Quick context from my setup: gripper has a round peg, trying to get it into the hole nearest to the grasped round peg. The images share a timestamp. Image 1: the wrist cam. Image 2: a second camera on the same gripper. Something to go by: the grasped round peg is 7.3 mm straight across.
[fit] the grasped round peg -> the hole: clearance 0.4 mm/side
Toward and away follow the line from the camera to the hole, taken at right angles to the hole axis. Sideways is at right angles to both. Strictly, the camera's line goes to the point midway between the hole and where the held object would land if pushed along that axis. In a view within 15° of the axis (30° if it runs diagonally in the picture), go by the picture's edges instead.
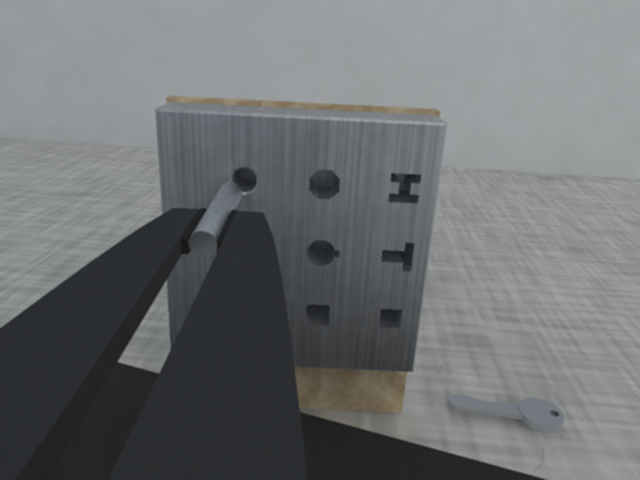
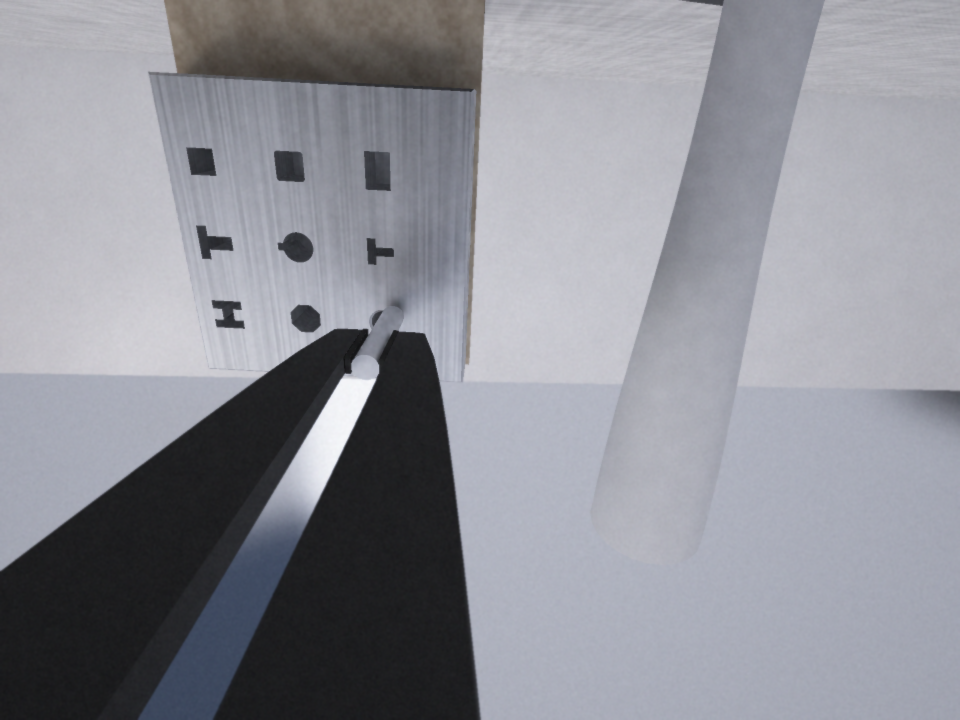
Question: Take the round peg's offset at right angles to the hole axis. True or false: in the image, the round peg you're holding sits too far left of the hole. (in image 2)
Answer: False
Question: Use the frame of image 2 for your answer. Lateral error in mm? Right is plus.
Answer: 1.9 mm
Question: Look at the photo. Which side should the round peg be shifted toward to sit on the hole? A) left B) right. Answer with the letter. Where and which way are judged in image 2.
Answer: A
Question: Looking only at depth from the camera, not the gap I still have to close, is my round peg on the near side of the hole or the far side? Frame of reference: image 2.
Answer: It's on the near side.
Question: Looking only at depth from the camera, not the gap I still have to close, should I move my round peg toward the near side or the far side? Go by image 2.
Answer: Toward the far side.
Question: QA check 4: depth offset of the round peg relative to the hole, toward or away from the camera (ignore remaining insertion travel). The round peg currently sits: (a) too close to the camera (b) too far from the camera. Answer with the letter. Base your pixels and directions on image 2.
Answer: a
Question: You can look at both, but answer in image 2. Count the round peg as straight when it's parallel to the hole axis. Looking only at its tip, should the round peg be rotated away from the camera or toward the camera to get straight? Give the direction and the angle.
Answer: Toward the camera, 2°
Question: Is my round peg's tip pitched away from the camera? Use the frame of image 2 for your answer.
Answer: Yes.
